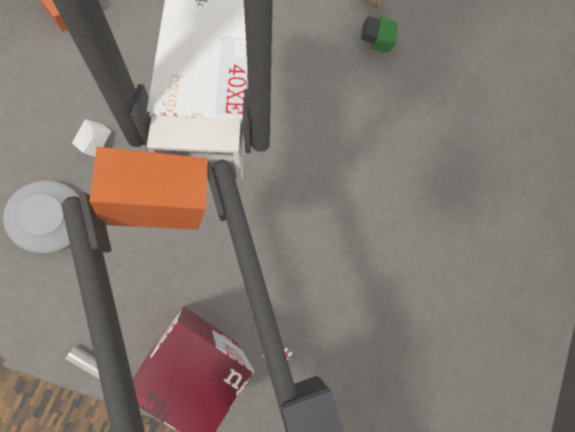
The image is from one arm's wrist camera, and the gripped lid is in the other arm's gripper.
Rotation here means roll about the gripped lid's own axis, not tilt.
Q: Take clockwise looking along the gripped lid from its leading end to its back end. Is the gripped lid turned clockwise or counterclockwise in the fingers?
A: Counterclockwise
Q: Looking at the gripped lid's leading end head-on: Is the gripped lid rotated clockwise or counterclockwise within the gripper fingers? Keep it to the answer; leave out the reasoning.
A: Counterclockwise
